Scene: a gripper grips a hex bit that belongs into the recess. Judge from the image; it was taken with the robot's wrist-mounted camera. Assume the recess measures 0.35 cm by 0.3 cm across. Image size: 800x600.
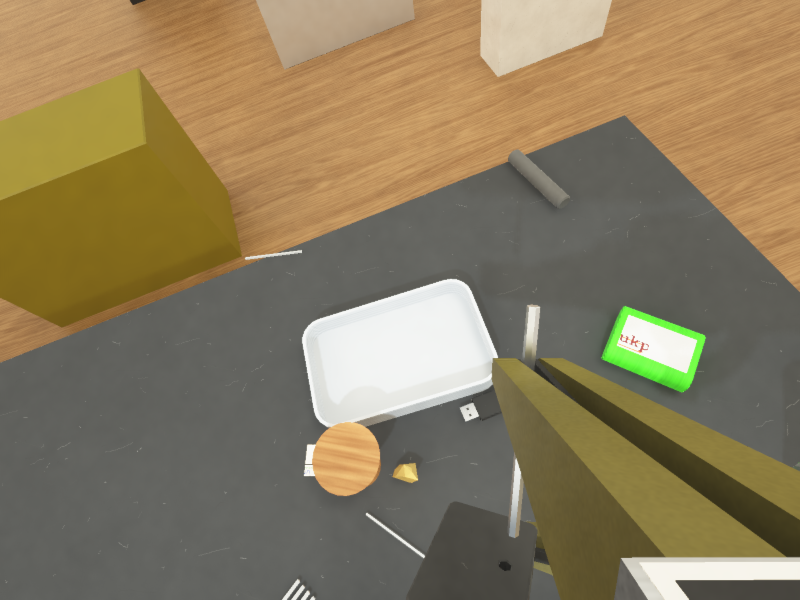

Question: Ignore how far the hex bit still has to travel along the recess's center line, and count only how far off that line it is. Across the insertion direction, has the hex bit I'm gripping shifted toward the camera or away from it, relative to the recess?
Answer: It has shifted away from the camera.
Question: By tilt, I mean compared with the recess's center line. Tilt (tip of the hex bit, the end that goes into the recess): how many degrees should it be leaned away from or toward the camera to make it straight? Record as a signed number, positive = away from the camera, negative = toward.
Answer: -2°
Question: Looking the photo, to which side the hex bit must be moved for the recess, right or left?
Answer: Left
